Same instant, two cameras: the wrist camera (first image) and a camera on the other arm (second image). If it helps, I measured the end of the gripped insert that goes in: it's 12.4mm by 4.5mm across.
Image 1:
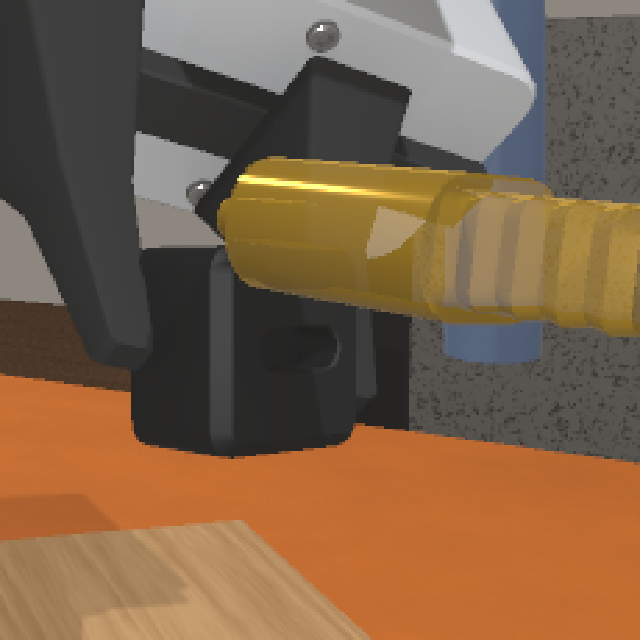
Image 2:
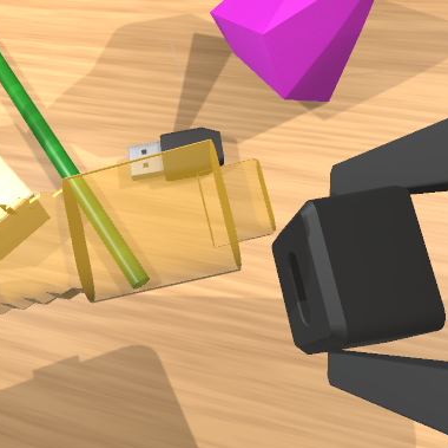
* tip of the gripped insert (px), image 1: (256, 219)
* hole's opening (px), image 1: (301, 348)
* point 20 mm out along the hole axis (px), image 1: (438, 357)
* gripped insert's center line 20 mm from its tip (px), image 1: (405, 238)
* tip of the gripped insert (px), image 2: (265, 195)
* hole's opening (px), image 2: (298, 288)
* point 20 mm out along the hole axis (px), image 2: (184, 307)
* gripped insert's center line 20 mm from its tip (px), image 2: (138, 226)
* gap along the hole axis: 6.0 mm
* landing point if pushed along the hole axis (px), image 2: (305, 188)
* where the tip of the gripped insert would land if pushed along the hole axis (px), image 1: (218, 221)

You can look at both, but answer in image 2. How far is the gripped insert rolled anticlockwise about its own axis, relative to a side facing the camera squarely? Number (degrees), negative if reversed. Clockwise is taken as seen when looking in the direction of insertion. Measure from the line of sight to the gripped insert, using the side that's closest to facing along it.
16

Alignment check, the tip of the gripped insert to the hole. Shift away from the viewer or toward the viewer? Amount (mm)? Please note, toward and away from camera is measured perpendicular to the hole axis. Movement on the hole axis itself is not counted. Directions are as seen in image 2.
11.3 mm away

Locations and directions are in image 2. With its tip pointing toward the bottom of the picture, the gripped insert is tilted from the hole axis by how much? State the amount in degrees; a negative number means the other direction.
-3

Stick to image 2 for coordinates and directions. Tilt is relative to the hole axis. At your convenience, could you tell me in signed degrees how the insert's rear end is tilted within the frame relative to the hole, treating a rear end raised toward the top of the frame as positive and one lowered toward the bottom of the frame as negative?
-3°

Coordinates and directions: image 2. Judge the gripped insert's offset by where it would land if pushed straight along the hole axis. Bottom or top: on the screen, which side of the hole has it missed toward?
top

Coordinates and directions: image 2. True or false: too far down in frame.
False

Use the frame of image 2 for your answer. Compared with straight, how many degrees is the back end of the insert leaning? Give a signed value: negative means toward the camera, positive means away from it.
+7°

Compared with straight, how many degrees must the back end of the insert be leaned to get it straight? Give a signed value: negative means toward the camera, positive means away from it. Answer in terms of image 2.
-7°

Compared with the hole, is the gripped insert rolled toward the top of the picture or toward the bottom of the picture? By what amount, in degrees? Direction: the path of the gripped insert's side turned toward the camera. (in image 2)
1 degree down

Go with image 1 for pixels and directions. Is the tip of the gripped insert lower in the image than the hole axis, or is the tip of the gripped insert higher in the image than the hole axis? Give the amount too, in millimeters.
14.4 mm higher

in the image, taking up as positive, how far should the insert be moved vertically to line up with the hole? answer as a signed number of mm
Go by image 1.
-14.4 mm
